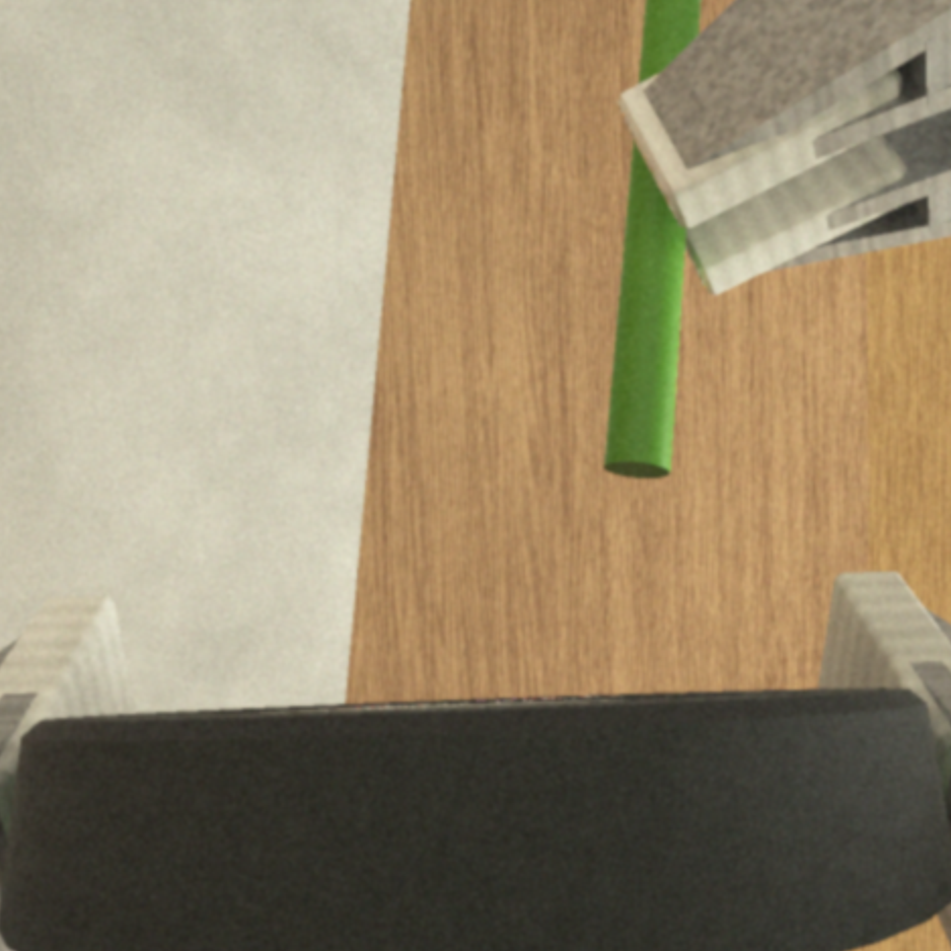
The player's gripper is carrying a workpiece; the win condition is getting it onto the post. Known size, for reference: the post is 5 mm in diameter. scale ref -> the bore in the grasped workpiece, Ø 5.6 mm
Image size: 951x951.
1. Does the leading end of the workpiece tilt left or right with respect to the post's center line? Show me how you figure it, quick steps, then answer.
Leading end at (481, 702)
10 mm back along its center line: (485, 866)
If it were straight, that would be at (461, 865)
The difference has a component of 24.0 px right
At about 15.5 px/mm, that's 24.0 / 15.5 = 1.5 mm
Its back end leans asin(1.5 / 10) = 9° that way, so its leading end points left
Final answer: left
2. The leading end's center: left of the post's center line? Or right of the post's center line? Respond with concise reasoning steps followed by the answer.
Leading end at (481, 702), post at (636, 470)
Gap along the axis ≈ 17.6 mm
Pushed straight on, it lands at (512, 451)
Its miss has a component of 125.4 px left
Scale that way ≈ 13.43 px/mm
Offset = 125.4 / 13.43 = 9.3 mm
Final answer: left
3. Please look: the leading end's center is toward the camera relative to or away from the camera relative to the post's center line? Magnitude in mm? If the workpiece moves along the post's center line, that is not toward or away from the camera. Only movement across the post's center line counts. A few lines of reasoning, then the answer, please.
Leading end at (481, 702), post at (636, 470)
Gap along the axis ≈ 17.6 mm
Pushed straight on, it lands at (512, 451)
Its miss has a component of 4.9 px toward the camera
Scale that way ≈ 3.33 px/mm
Offset = 4.9 / 3.33 = 1.5 mm
Final answer: toward, 1.5 mm
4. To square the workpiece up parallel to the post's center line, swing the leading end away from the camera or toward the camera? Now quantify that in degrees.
away, 1°
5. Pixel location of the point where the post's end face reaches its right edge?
(670, 473)
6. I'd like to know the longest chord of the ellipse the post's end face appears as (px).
67 px
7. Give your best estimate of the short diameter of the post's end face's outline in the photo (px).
16 px
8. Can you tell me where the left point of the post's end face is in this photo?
(603, 466)
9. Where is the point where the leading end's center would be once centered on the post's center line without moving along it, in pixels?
(617, 719)
